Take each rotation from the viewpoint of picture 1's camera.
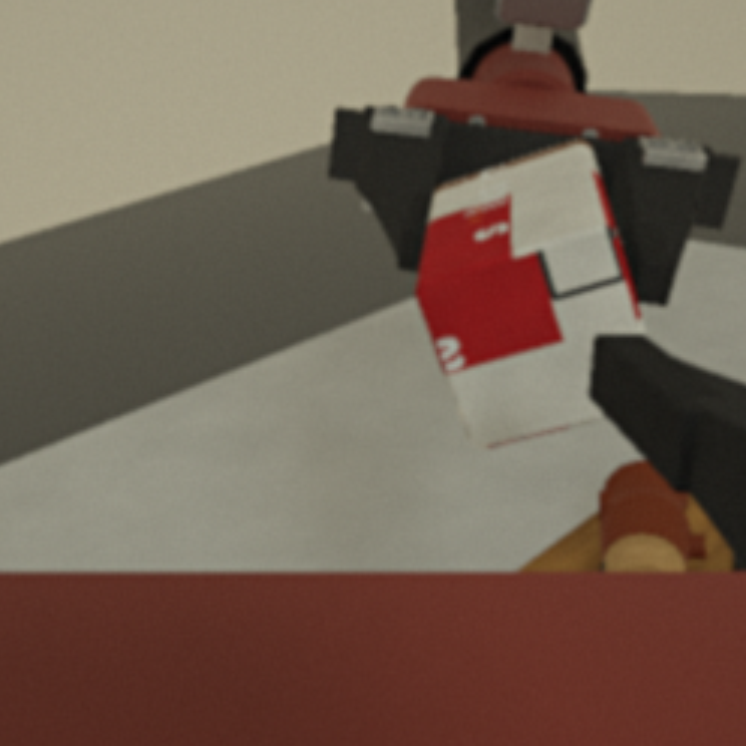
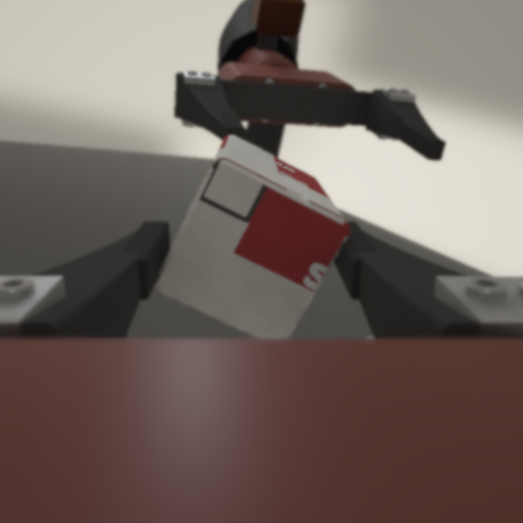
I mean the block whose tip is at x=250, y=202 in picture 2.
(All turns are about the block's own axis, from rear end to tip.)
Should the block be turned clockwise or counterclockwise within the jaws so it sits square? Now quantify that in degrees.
Clockwise, 27 deg
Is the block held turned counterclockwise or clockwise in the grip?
Counterclockwise
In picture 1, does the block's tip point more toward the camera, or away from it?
Toward
